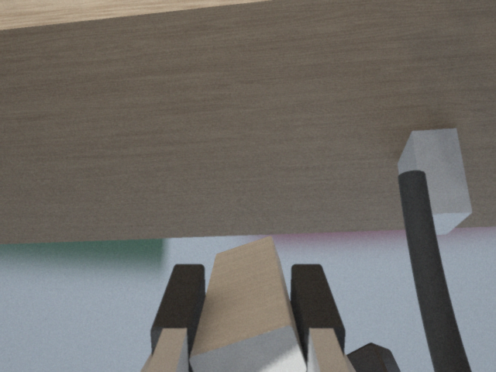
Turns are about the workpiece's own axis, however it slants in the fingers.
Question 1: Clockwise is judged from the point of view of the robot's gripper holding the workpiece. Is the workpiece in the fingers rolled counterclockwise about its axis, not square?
Yes
